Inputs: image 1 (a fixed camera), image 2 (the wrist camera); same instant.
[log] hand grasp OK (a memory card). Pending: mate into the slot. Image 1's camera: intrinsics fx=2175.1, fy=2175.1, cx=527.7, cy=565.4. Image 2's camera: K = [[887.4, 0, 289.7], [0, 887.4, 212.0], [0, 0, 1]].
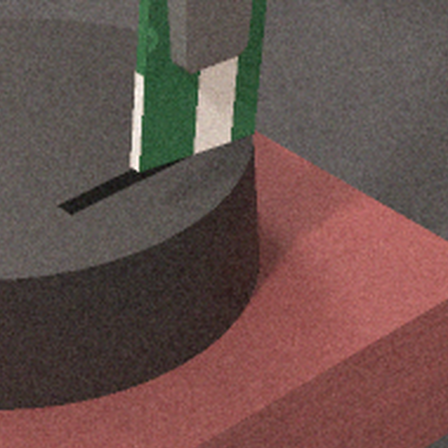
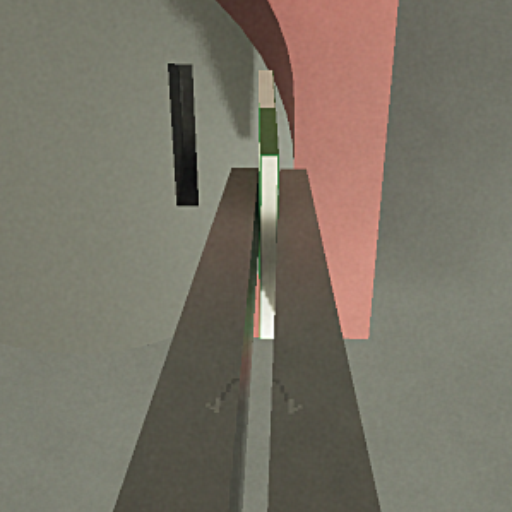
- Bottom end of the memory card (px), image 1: (193, 150)
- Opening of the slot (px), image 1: (126, 180)
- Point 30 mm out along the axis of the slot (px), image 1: (109, 14)
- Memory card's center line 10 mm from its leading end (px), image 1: (198, 93)
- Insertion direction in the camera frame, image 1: [-0.04, 0.73, 0.68]
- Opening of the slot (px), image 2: (184, 138)
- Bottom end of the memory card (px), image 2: (265, 149)
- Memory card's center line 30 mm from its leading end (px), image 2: (268, 244)
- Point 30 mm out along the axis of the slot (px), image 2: (159, 249)
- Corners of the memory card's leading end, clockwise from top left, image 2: (258, 70), (273, 70), (272, 222), (258, 222)
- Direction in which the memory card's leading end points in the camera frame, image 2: [-0.04, -0.43, 0.90]
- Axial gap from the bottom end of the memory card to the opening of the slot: 10 mm
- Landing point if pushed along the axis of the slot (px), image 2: (267, 118)
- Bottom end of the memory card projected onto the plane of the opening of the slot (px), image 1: (197, 203)

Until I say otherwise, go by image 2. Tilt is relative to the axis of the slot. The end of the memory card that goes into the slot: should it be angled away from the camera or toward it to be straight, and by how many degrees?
Toward the camera, 8°

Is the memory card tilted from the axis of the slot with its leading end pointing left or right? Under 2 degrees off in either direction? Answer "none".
none

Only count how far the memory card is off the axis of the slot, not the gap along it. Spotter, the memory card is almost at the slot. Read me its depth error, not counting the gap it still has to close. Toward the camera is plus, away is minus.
+6 mm

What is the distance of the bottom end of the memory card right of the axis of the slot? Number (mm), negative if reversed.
+13

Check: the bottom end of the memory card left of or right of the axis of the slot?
Right
